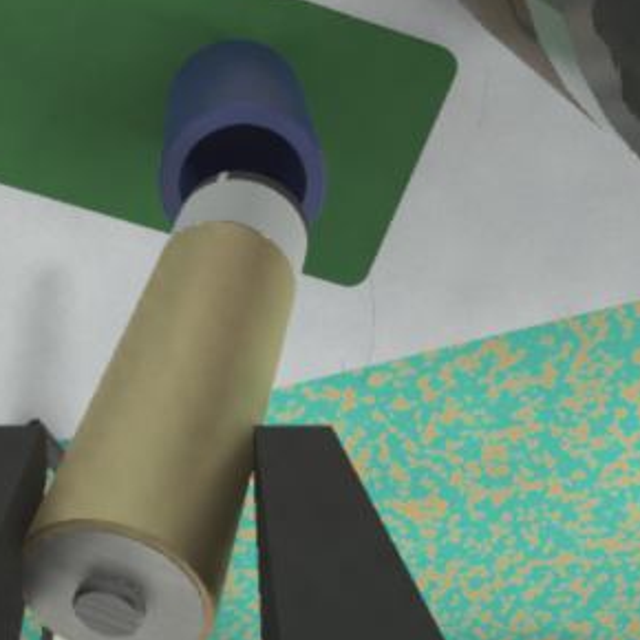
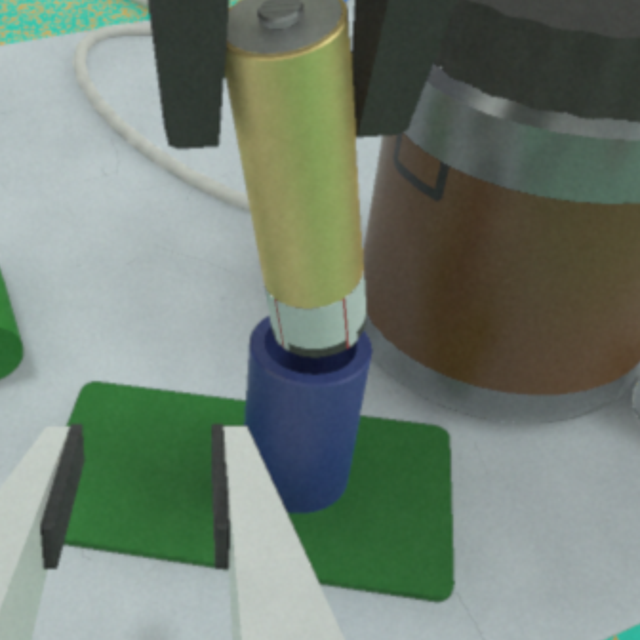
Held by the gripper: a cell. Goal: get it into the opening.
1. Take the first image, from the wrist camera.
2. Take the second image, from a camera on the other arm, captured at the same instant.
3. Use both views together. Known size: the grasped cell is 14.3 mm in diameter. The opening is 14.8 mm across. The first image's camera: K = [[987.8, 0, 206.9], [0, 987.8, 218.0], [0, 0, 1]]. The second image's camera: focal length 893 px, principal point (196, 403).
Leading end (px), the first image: (245, 227)
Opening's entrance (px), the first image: (242, 184)
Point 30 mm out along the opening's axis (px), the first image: (254, 310)
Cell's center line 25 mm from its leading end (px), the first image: (194, 368)
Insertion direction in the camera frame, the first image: [0.00, -0.40, 0.92]
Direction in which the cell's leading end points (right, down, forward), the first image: [0.21, -0.50, 0.84]
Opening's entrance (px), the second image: (310, 343)
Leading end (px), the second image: (318, 321)
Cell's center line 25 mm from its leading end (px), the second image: (303, 195)
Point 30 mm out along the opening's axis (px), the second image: (331, 175)
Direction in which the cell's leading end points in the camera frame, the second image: [0.19, 0.58, 0.79]
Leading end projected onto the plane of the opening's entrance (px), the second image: (314, 353)
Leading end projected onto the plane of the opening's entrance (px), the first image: (243, 204)
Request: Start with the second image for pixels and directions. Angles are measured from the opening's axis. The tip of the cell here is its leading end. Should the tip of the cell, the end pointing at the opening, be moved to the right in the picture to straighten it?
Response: No
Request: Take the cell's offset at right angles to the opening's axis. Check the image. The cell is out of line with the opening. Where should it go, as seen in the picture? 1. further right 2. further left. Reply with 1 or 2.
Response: 2
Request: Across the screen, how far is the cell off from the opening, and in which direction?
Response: 0.8 mm to the right
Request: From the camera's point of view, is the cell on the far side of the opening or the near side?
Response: The near side
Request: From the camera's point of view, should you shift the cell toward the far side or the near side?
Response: The far side
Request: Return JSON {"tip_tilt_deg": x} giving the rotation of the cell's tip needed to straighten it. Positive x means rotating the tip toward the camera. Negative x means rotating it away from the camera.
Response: {"tip_tilt_deg": 10.6}
